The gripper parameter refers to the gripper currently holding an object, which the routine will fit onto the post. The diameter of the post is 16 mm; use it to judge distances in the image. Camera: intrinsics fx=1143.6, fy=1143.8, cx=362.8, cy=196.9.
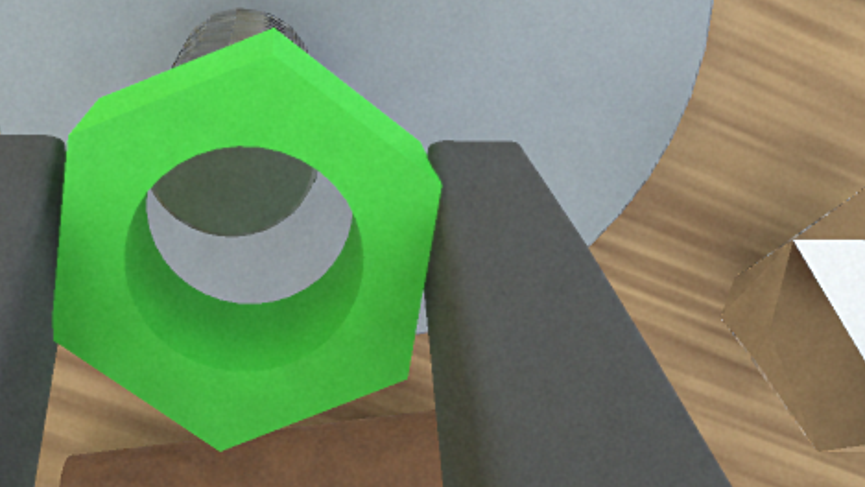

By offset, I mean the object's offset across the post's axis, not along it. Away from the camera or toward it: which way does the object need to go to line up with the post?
toward
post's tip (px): (230, 153)
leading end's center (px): (250, 207)
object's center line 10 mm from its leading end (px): (246, 246)
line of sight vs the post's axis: 15°
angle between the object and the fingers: 28°
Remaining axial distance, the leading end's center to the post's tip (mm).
Hard to tell from nearly end-on: roughly 0 to 11 mm. A side view would settle it.
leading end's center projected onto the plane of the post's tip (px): (252, 186)
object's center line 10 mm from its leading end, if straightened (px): (246, 247)
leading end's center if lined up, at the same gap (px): (226, 173)
